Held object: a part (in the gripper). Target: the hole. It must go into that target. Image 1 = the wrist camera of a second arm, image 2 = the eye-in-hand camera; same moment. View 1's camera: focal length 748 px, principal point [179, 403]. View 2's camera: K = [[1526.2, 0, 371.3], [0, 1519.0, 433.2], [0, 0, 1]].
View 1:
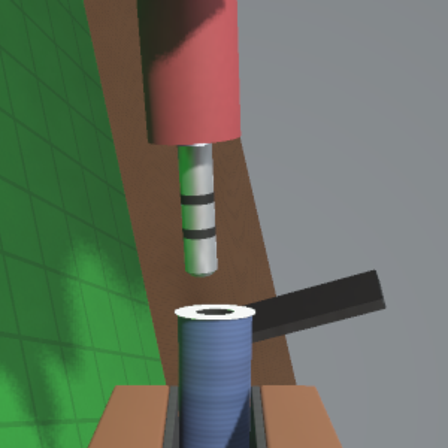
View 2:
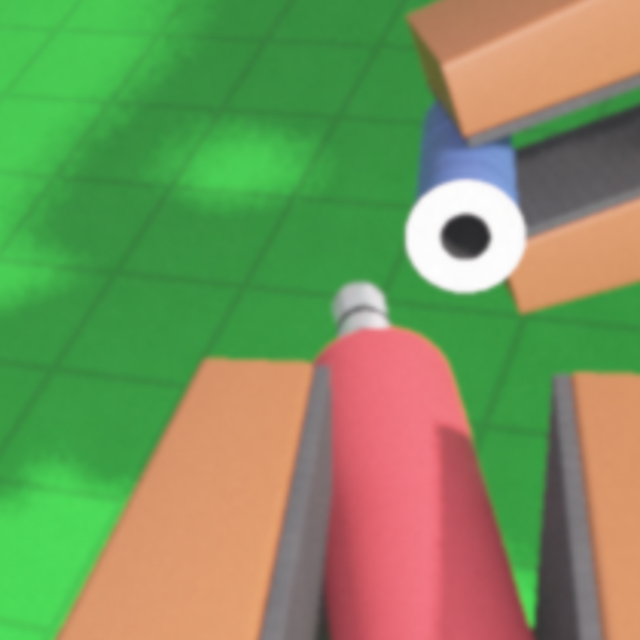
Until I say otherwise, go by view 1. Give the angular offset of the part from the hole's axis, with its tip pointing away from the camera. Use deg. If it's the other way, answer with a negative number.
8

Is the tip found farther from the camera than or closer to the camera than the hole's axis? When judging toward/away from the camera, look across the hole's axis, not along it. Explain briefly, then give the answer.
View 1: tip at [201, 273], hole at [214, 312]
View 2: tip at [357, 303], hole at [465, 236]
Let g be the gap along the axis, d the offset away from view 1's camera, and s the offset to the right in view 1
s ≈ -1.4 mm
In view 1 it looks 4.1 mm out along the axis: 0.98 g + 0.18 d = 4.1
In view 2 it looks -7.4 mm across the axis (right is positive): -0.95 d - 0.31 s = -7.4
Solving: g = 2.7 mm, d = 8.2 mm
Answer: farther

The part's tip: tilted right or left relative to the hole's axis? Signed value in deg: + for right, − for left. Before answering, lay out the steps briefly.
Tip at [201, 273]
20 mm back along its center line: [190, 73]
If it were straight, that would be at [201, 74]
The difference has a component of 10.2 px left
At about 10.08 px/mm, that's 10.2 / 10.08 = 1.0 mm
Its rear end leans asin(1.0 / 20) = 3° that way, so its tip points right
Answer: 3
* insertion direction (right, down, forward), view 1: [0.01, 0.95, 0.30]
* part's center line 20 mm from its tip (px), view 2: [388, 444]
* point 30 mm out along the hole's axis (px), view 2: [463, 450]
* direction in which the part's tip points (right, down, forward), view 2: [-0.10, -0.49, 0.87]
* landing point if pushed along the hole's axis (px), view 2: [360, 287]
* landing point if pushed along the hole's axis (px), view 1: [201, 298]
